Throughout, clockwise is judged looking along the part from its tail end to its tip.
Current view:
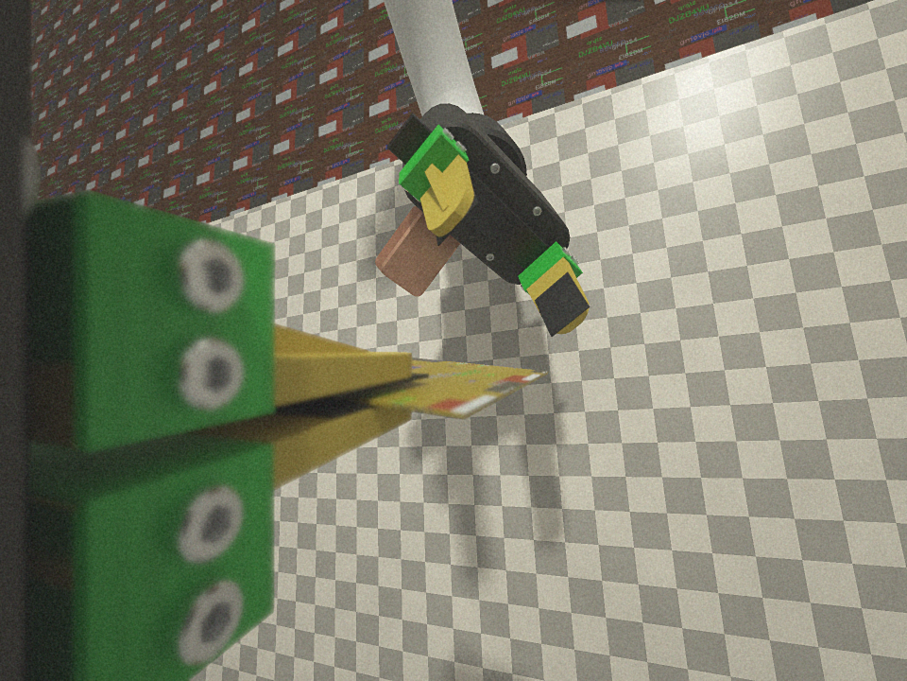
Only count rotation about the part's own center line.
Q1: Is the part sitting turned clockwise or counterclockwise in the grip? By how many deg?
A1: Clockwise, 4°

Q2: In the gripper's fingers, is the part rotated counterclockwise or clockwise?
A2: Clockwise
